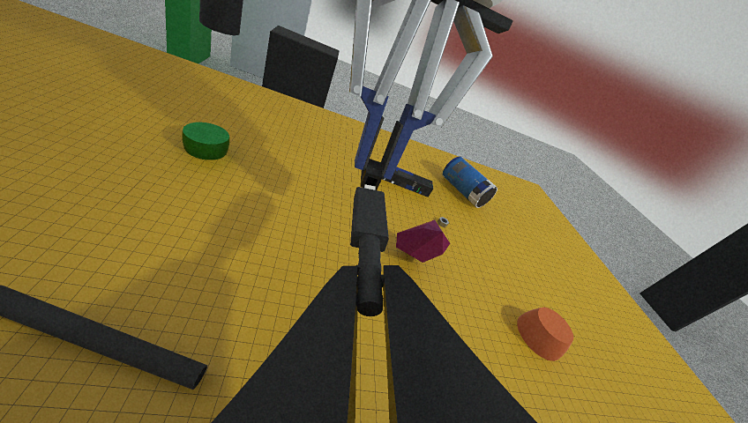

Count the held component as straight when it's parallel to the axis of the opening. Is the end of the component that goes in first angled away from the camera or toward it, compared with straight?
away
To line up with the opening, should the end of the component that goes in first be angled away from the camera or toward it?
toward
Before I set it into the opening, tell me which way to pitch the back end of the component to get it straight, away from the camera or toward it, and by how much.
Away from the camera by 2°
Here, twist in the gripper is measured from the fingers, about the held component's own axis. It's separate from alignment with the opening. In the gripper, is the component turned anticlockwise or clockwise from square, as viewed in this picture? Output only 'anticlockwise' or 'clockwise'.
clockwise
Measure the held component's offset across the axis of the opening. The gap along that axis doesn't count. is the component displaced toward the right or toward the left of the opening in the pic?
toward the left
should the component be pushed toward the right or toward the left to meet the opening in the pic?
toward the right
